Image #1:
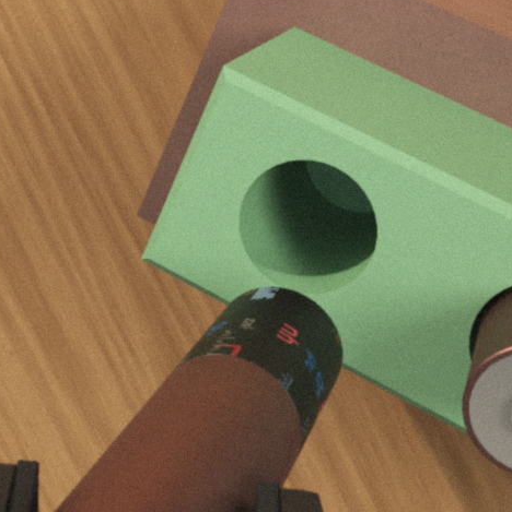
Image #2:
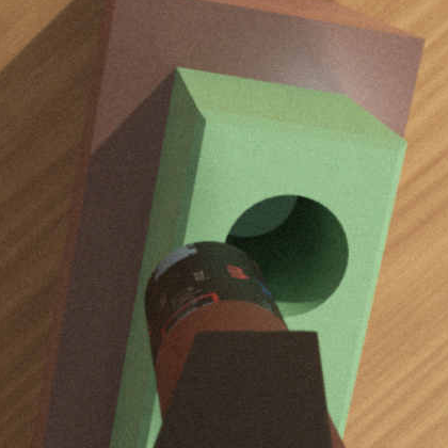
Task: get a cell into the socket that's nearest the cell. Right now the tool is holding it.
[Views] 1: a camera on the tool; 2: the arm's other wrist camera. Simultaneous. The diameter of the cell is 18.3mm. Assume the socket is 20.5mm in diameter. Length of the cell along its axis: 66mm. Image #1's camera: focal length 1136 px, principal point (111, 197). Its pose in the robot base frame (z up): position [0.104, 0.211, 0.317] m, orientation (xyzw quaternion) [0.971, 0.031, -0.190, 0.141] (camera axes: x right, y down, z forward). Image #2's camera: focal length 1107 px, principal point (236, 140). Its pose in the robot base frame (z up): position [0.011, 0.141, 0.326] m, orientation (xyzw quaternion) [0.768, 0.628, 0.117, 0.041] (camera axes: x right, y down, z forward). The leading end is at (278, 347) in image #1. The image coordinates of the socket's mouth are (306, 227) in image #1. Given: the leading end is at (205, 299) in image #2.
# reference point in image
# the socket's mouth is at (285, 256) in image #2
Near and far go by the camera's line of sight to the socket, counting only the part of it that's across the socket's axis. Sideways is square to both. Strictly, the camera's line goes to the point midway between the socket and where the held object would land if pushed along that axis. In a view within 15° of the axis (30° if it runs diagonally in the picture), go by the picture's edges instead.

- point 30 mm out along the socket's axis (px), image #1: (251, 297)
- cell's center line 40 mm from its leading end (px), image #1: (188, 483)
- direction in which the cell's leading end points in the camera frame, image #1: [0.38, -0.26, 0.89]
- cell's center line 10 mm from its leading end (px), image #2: (213, 324)
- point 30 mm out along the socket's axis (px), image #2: (324, 326)
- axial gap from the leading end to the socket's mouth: 0.0119 m
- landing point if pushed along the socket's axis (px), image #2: (198, 273)
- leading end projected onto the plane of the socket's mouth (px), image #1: (298, 317)
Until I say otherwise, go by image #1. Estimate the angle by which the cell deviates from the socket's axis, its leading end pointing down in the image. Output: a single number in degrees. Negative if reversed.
0
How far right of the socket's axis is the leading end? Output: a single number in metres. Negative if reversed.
-0.0006
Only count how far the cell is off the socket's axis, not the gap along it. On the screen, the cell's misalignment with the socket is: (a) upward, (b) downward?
(b) downward
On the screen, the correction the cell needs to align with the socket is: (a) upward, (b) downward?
(a) upward
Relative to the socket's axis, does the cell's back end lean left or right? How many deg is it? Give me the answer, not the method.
0 deg
